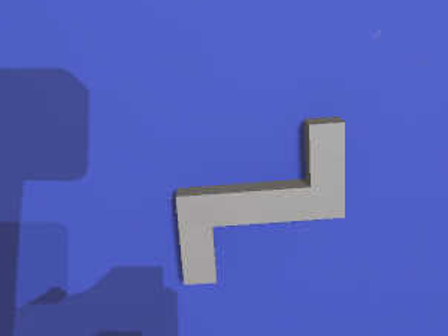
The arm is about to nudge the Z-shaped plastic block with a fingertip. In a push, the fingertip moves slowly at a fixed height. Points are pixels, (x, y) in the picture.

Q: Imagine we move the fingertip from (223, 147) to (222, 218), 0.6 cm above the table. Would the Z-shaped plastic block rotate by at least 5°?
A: Yes.
